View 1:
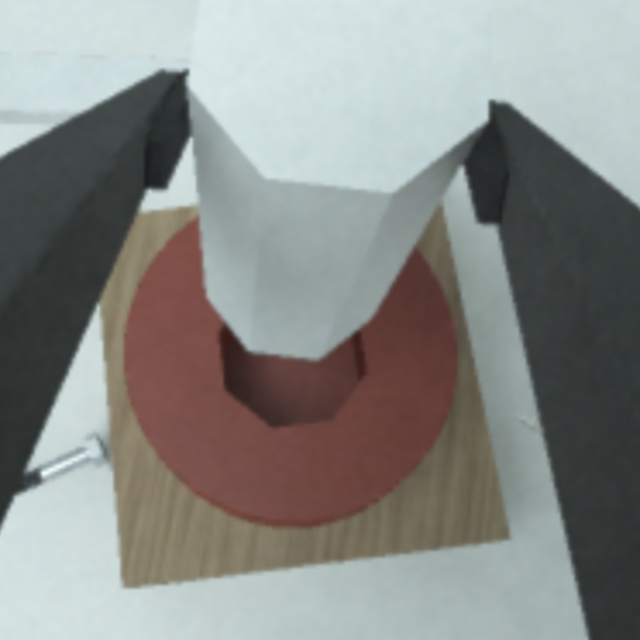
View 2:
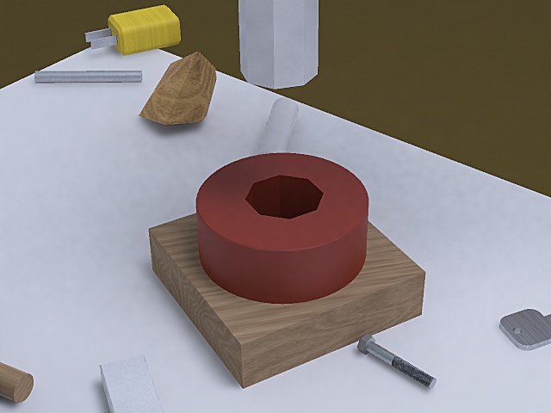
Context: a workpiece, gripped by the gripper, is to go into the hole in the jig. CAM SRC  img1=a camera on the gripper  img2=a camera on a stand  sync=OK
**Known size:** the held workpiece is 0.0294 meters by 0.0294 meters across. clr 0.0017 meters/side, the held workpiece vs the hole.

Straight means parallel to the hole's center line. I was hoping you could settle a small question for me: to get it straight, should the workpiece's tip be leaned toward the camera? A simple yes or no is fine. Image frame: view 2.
No
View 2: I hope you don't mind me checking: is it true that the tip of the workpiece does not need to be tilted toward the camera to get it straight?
Yes
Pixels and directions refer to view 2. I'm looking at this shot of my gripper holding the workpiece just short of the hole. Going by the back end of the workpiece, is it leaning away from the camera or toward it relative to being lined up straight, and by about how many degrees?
Away from the camera, 3°
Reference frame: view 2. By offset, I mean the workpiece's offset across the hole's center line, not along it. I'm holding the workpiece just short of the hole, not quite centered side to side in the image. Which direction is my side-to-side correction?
Rightward.
